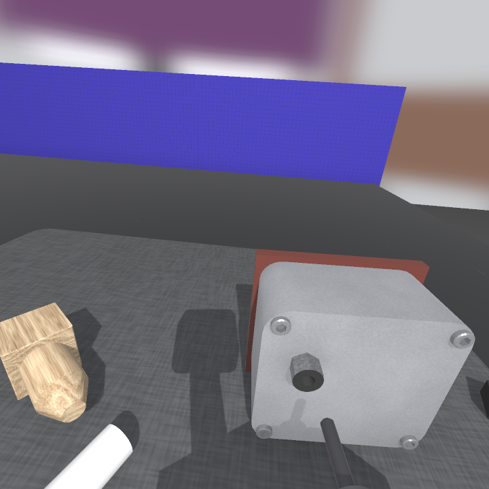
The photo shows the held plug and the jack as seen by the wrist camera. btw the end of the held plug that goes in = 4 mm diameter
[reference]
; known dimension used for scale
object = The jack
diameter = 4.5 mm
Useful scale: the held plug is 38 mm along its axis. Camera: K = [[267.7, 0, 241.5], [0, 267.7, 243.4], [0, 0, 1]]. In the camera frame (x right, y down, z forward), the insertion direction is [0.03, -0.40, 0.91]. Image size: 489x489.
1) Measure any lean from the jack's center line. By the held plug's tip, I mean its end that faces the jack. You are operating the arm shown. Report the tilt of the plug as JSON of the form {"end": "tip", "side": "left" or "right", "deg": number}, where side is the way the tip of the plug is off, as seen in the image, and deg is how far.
{"end": "tip", "side": "left", "deg": 3}

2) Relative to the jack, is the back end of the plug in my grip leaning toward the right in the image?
Yes

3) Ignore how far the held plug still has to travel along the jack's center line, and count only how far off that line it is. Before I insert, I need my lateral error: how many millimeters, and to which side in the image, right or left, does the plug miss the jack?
2.6 mm, right

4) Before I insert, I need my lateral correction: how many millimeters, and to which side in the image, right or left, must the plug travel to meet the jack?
2.6 mm, left

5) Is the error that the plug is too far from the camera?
Yes

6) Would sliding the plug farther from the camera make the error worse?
Yes
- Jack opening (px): (308, 380)
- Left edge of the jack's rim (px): (301, 382)
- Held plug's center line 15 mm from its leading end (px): (345, 482)
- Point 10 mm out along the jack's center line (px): (314, 410)
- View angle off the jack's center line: 52°
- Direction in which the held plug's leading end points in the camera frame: [-0.02, -0.39, 0.92]

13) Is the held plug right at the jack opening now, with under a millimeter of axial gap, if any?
No
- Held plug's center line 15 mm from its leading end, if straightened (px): (342, 483)
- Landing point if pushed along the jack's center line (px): (317, 387)
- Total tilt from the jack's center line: 3°
